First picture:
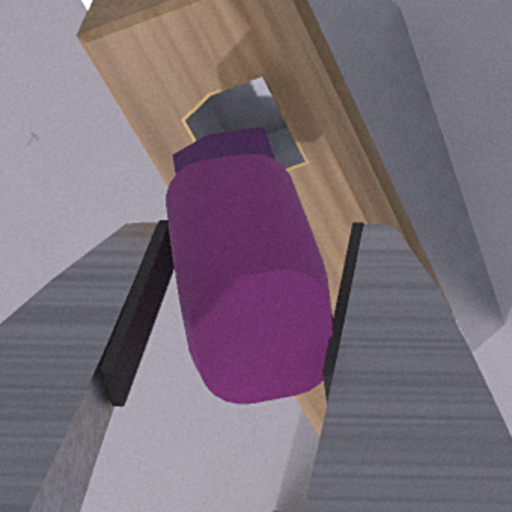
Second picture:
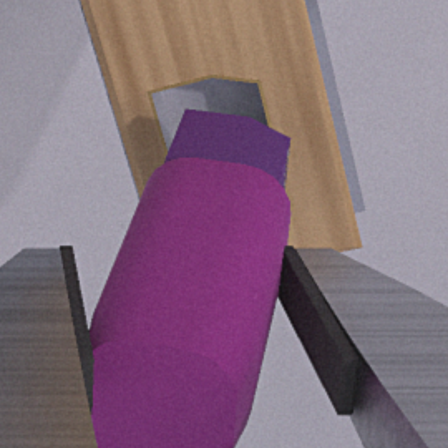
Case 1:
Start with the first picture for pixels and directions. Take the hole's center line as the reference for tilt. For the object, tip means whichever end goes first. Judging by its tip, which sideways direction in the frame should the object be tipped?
Right
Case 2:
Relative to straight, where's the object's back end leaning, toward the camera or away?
It's leaning toward the camera.
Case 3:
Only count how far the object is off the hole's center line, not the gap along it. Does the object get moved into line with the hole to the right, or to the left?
right
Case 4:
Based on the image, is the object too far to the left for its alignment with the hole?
Yes
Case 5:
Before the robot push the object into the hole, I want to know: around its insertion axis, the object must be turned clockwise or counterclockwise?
Counterclockwise
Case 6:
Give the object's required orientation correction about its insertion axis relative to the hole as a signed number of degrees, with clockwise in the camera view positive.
-17.9°
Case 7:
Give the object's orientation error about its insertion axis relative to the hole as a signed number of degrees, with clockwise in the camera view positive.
17.9°
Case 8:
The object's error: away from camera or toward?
Away from the camera.
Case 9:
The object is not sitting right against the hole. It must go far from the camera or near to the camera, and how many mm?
Near to the camera, by 1.1 mm.
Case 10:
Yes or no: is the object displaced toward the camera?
No
